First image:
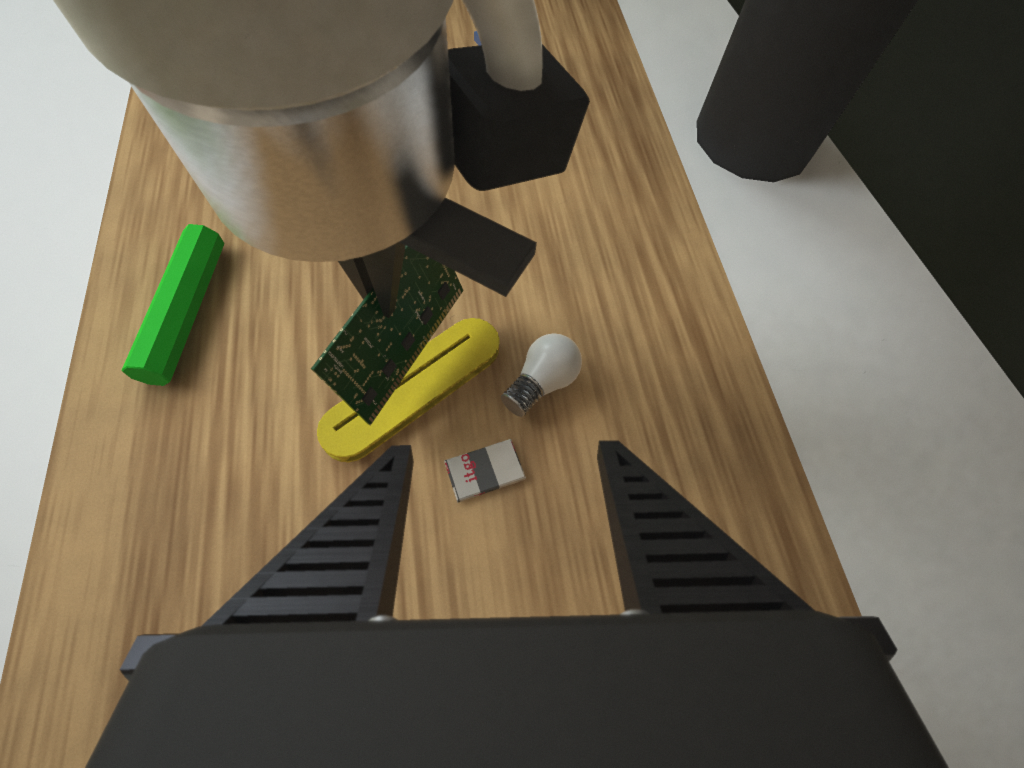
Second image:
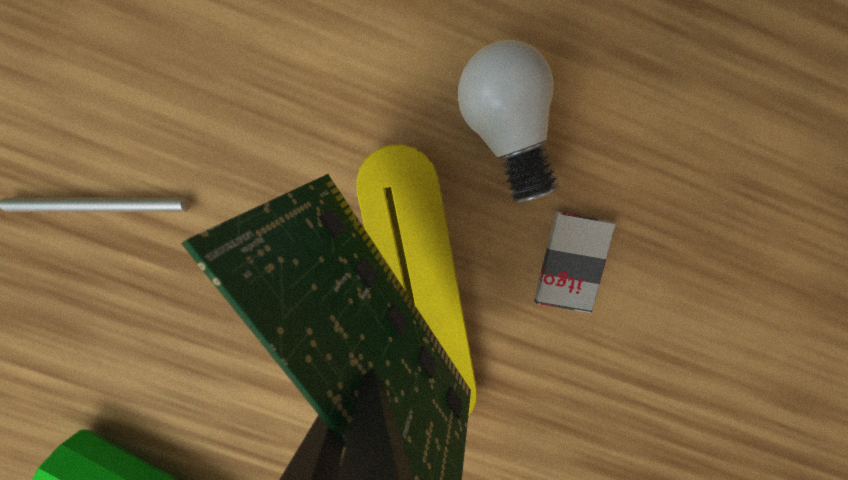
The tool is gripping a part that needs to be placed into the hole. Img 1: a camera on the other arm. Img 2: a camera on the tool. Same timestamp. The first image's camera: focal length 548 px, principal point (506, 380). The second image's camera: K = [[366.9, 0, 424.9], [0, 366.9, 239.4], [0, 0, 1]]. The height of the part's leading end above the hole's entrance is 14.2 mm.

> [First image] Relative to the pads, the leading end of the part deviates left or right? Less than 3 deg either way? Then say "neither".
Right
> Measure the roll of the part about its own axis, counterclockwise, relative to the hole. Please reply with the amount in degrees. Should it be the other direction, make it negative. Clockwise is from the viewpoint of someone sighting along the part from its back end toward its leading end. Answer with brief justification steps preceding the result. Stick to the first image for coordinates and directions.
Across its leading end, its midline runs from (371, 422) to (460, 292)
Matched to the hole, that would run from (353, 407) to (479, 303)
So it's rolled about 20° counterclockwise
Answer: 20
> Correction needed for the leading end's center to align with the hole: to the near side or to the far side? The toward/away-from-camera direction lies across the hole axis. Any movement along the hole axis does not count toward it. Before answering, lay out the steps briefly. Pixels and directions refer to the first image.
The first image: leading end at (418, 354), hole at (405, 380)
The second image: leading end at (403, 291), hole at (411, 303)
Let g be the gap along the axis, d the offset away from the first image's camera, and s the offset to the right in the first image
s ≈ 8.1 mm
In the first image it looks 9.5 mm out along the axis: 0.46 g + 0.89 d - 0.03 s = 9.5
In the second image it looks -2.7 mm across the axis (right is positive): -0.99 d + 0.12 s = -2.7
Solving: g = 14.0 mm, d = 3.7 mm
Answer: Near side
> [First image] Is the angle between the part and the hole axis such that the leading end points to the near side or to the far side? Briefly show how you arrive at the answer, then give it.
Leading end at (418, 354)
20 mm back along its center line: (400, 328)
If it were straight, that would be at (413, 330)
The difference has a component of 5.6 px to the far side
At about 2.11 px/mm, that's 5.6 / 2.11 = 2.7 mm
Its back end leans asin(2.7 / 20) = 8° that way, so its leading end points to the near side
Answer: Near side
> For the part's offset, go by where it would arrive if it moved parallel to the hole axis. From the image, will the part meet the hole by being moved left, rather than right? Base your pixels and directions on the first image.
Yes
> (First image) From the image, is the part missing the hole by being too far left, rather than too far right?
No
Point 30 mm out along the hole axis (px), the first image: (396, 347)
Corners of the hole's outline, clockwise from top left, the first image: (335, 425), (466, 335), (469, 338), (338, 429)
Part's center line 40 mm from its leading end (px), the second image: (348, 402)
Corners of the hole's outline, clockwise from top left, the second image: (385, 192), (391, 190), (435, 403), (429, 404)
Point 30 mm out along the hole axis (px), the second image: (406, 347)
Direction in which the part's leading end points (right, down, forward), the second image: [0.19, -0.36, 0.91]
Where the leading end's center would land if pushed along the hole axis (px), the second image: (406, 277)
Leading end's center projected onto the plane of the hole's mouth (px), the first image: (421, 369)
